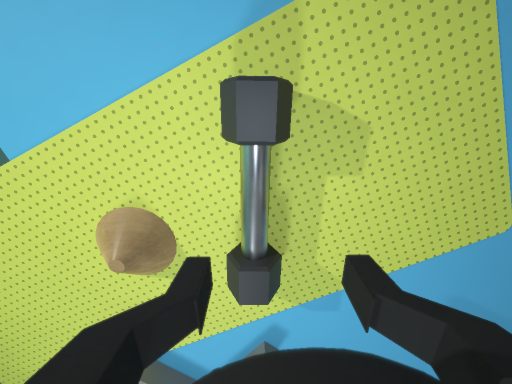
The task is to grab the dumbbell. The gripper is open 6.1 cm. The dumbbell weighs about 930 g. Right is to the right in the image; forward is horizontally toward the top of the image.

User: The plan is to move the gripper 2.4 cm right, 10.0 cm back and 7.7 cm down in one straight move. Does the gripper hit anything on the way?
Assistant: Yes.

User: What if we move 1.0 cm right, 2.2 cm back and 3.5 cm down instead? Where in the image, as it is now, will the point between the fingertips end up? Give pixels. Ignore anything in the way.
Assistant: (286, 260)

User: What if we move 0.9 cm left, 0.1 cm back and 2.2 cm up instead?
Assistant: (258, 313)
